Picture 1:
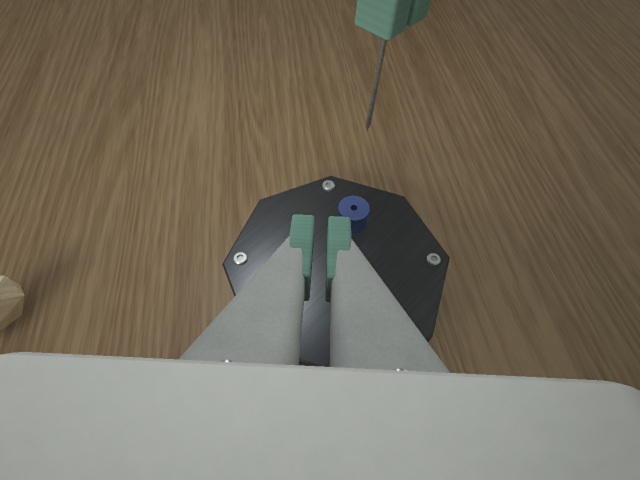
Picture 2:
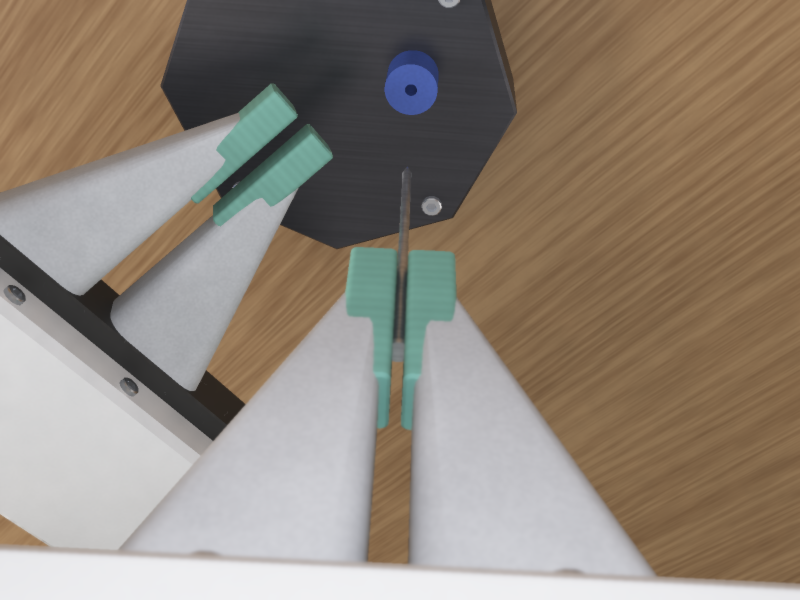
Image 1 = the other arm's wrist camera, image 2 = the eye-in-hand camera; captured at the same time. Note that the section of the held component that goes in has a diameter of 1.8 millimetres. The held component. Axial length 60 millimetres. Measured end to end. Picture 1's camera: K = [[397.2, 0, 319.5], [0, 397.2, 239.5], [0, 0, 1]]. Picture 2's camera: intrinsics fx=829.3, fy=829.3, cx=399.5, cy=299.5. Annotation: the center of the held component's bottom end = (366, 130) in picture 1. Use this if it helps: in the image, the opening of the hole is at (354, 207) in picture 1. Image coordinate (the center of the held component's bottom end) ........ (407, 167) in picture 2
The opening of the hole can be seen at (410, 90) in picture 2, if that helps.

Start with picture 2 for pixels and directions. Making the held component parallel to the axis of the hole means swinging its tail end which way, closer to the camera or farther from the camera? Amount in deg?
closer, 0.9 deg
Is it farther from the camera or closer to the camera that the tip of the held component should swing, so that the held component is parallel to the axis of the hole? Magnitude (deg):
farther, 0.9 deg
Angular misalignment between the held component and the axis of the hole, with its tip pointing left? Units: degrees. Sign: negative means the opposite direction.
2.1
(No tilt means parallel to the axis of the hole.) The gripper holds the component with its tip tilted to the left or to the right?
The tip is tilted to the left.
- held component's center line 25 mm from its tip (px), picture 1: (379, 62)
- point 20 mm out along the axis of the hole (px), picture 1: (358, 176)
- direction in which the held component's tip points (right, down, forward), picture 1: [-0.05, 0.56, 0.83]
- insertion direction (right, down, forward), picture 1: [-0.01, 0.55, 0.84]
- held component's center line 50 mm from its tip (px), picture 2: (400, 314)
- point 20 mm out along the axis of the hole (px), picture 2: (406, 123)
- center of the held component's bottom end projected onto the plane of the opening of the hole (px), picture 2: (416, 90)
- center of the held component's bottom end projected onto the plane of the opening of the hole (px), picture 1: (356, 205)
